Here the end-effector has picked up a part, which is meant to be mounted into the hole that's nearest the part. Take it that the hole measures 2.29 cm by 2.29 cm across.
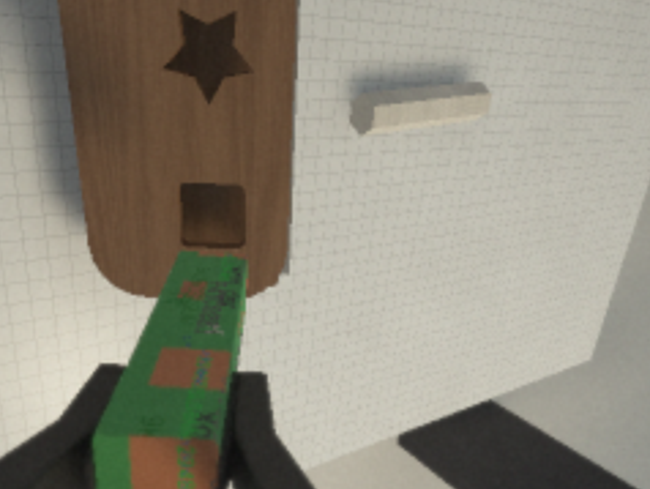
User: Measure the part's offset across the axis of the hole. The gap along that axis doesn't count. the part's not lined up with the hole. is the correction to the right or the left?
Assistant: to the left
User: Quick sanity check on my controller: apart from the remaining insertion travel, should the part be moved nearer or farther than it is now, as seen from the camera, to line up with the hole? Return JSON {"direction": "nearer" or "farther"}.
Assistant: {"direction": "nearer"}
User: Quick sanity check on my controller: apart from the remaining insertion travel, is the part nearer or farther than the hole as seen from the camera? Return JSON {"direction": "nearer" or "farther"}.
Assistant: {"direction": "farther"}
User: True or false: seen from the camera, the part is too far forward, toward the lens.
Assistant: False
